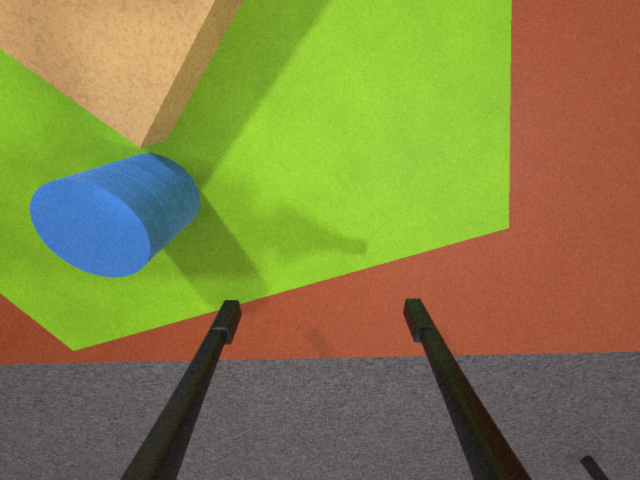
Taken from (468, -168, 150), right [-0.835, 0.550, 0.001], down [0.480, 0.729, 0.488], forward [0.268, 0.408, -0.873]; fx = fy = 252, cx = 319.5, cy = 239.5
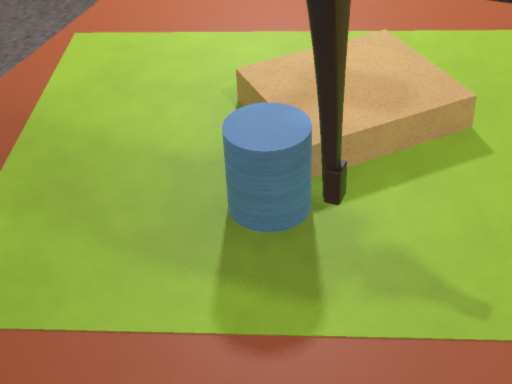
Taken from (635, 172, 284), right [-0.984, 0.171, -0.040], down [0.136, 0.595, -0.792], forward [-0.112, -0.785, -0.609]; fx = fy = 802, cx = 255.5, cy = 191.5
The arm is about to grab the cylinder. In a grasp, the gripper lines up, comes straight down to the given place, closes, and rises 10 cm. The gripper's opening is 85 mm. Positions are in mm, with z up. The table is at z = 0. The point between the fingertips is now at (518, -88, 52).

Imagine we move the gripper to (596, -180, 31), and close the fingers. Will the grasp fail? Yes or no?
No

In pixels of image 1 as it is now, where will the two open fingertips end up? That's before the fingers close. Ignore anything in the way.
(22, 230) and (182, 228)

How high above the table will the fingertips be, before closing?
31 mm

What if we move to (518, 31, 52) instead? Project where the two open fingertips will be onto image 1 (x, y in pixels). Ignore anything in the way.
(353, 410) and (472, 409)

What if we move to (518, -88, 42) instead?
(246, 293) and (398, 292)

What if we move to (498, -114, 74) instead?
(219, 284) and (440, 282)
